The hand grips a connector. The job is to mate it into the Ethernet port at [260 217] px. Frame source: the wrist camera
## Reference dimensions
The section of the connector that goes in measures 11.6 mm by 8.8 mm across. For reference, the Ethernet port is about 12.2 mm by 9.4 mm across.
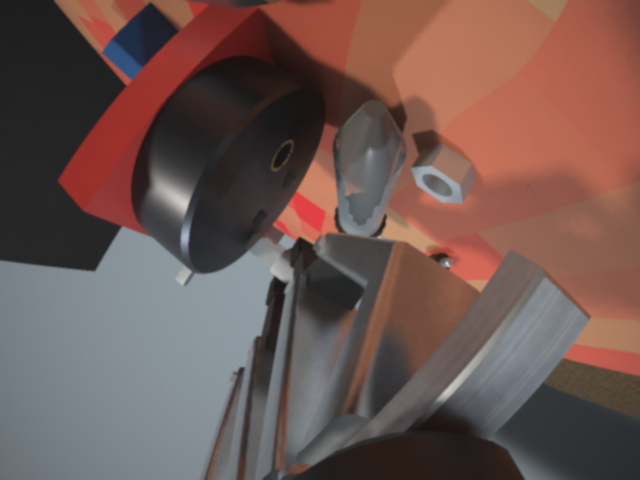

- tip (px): (254, 238)
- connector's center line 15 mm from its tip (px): (280, 258)
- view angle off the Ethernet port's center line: 71 degrees
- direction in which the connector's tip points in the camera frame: [-0.79, -0.60, 0.10]
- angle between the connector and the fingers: 72 degrees
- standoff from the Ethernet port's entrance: 1.4 mm
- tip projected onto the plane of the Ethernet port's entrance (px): (252, 236)
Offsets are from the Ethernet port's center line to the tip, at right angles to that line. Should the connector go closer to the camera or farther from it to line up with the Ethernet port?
Closer
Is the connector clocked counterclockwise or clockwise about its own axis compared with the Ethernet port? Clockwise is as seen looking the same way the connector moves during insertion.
counterclockwise
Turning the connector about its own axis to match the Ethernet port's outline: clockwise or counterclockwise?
clockwise
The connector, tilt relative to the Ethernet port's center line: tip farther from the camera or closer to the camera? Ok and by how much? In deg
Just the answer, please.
closer, 2 degrees
